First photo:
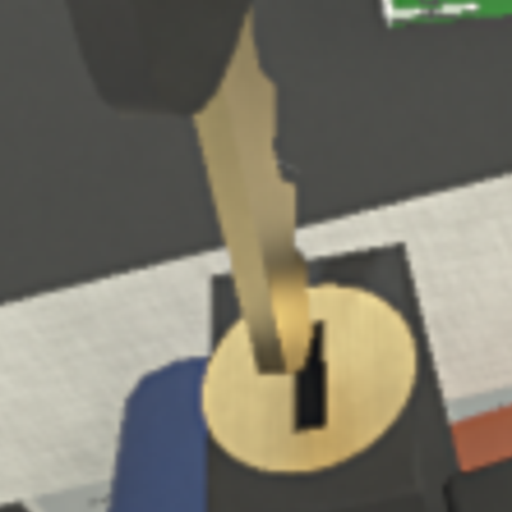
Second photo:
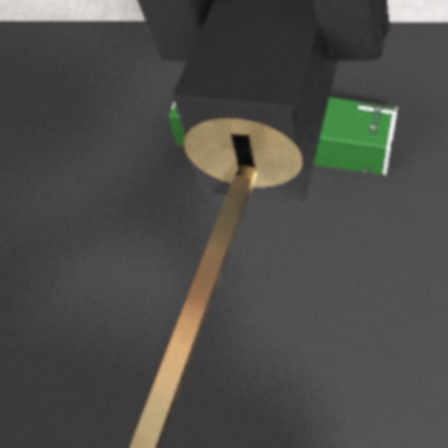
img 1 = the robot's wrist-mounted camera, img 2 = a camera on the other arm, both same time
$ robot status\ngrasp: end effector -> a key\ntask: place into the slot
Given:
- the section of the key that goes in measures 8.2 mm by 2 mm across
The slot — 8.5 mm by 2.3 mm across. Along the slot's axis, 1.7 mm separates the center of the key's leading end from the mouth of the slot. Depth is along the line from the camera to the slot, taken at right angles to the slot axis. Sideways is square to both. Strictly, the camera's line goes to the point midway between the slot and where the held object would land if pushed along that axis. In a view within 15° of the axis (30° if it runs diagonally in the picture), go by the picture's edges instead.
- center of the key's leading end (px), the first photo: (292, 349)
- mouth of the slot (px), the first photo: (309, 375)
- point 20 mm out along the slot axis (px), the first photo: (249, 197)
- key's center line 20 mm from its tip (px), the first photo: (249, 155)
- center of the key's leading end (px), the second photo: (248, 172)
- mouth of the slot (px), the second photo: (244, 154)
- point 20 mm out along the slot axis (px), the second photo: (191, 315)
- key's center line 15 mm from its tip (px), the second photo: (204, 291)
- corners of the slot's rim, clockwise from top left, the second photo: (230, 132), (249, 134), (257, 174), (239, 173)
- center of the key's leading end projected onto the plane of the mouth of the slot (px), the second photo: (251, 160)
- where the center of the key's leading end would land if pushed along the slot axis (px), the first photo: (297, 362)

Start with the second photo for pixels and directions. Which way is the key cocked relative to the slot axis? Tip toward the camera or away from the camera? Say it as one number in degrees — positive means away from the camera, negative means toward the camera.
-3

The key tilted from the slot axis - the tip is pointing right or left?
right

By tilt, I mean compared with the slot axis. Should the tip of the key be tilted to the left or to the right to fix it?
The tip should be tilted to the left.

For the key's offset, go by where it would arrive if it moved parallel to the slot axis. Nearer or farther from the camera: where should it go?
nearer

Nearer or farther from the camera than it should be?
farther

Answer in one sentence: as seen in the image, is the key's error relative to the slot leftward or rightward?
Its error is rightward.

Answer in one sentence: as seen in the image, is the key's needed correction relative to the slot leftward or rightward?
Its needed correction is leftward.

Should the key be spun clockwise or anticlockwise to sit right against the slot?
anticlockwise

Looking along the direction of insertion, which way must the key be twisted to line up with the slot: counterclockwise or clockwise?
counterclockwise
